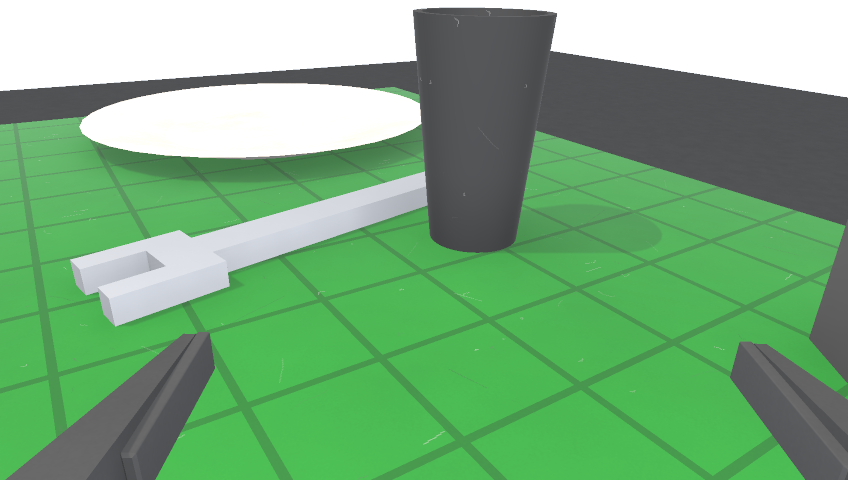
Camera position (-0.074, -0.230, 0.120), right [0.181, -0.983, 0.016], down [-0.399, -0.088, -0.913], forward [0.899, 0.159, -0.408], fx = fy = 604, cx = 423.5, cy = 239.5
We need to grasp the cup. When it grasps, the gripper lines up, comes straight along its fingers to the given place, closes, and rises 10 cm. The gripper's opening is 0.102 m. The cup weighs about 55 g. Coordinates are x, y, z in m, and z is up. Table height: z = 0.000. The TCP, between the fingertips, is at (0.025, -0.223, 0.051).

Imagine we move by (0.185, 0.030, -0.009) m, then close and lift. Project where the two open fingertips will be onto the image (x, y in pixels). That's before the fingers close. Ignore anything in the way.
(347, 144) and (557, 148)

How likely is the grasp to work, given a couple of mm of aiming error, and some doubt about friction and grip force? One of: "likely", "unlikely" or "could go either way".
likely

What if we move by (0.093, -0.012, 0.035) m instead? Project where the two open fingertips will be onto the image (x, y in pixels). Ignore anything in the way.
(384, 88) and (716, 93)

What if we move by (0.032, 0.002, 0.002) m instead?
(269, 267) and (688, 274)

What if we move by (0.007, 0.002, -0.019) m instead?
(228, 405) and (693, 413)

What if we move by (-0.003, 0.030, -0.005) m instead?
(70, 363) and (571, 371)

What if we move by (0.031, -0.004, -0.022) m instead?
(298, 353) and (696, 360)
